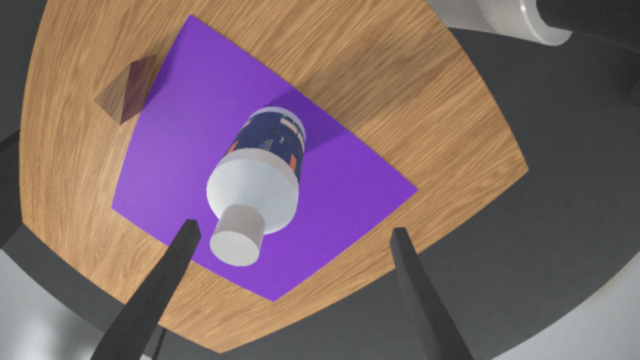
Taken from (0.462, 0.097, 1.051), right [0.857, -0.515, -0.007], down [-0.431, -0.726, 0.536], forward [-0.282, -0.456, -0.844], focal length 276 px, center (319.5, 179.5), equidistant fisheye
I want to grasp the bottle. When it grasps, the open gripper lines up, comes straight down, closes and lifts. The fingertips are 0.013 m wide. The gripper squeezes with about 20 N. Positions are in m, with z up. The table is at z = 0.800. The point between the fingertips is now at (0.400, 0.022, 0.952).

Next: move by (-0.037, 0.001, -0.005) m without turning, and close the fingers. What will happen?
It's held firmly, and lifts cleanly.

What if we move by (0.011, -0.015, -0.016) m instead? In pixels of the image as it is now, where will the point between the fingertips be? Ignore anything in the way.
(327, 223)

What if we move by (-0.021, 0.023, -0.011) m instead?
(237, 206)
